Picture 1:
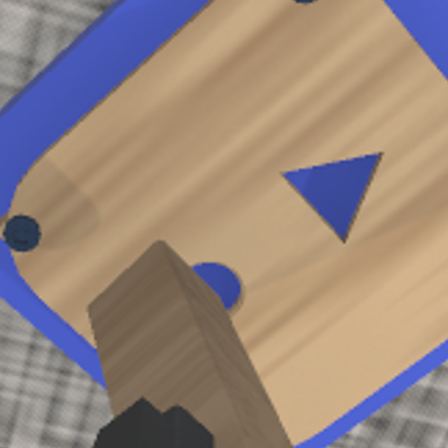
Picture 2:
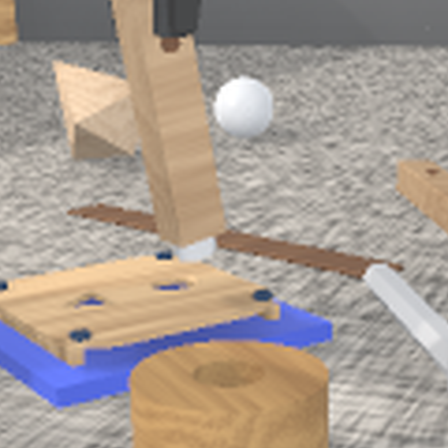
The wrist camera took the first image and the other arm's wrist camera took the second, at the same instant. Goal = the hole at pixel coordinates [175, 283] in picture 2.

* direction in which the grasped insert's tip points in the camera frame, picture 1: [-0.18, -0.45, 0.87]
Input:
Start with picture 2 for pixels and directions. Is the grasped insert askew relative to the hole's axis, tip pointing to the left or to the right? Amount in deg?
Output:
right, 9°
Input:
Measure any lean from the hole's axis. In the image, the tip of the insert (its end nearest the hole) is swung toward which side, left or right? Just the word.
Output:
right
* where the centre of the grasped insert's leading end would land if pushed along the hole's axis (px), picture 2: (198, 291)
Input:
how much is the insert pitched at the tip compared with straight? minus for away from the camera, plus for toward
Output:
-5°
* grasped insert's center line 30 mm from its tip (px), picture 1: (185, 389)
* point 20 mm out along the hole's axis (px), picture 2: (172, 204)
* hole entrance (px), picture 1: (200, 300)
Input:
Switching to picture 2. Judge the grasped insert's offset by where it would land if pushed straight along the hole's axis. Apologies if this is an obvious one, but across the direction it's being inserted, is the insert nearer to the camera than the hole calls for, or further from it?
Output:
nearer
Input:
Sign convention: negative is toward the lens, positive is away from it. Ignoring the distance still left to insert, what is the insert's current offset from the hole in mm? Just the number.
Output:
-8.1
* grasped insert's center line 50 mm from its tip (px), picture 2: (157, 47)
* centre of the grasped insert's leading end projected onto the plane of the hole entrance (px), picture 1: (147, 256)
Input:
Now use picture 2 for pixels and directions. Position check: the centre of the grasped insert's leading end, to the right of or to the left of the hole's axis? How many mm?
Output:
right, 5.6 mm
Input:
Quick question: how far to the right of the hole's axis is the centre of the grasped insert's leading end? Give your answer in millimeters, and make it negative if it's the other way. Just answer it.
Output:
+5.6
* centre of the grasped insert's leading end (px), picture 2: (196, 255)
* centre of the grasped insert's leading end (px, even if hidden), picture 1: (148, 287)
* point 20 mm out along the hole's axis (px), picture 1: (206, 376)
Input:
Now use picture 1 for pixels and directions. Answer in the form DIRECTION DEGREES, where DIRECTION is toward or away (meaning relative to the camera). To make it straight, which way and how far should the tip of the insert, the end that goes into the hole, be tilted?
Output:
toward 6
